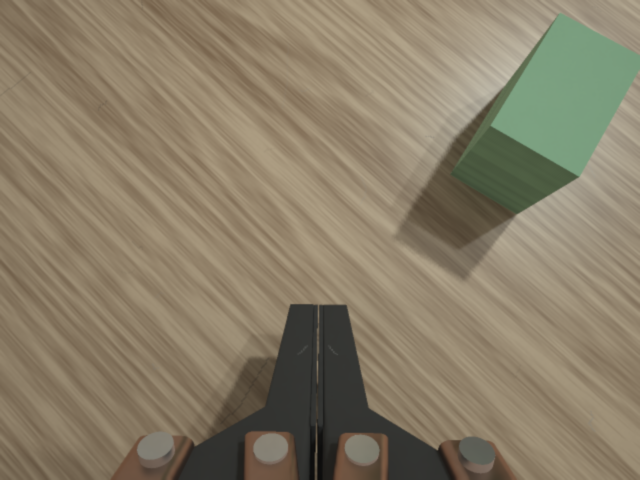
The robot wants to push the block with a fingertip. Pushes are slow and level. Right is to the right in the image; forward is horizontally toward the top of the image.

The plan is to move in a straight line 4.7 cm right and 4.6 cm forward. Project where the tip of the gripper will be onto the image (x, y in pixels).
(511, 155)

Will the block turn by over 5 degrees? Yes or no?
No
